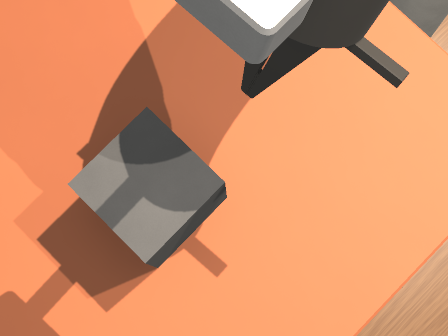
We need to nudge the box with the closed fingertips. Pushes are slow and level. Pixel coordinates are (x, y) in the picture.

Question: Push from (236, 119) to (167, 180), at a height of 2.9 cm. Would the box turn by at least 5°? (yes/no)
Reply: no
